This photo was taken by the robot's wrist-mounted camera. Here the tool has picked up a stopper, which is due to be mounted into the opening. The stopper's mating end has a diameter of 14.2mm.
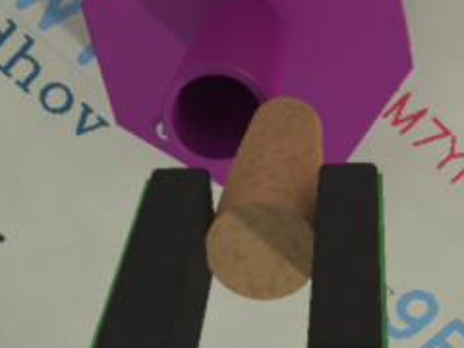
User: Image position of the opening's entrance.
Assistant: (216, 117)
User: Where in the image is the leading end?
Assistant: (286, 129)
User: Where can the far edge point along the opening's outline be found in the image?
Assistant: (206, 158)
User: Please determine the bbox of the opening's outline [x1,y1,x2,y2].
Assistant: [171, 74, 262, 159]
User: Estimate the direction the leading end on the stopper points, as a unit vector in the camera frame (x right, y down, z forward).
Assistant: [0.01, -0.41, 0.91]
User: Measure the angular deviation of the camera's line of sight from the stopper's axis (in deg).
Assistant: 24°
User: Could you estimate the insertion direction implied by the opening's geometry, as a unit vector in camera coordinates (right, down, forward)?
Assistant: [0.00, -0.36, 0.93]
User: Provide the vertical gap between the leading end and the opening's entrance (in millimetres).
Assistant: 1.9 mm
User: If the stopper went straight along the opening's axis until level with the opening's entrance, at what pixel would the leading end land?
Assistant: (287, 125)
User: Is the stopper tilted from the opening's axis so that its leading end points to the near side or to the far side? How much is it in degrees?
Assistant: Near side, 4°
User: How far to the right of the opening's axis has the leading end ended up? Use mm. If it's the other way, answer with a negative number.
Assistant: 11.6
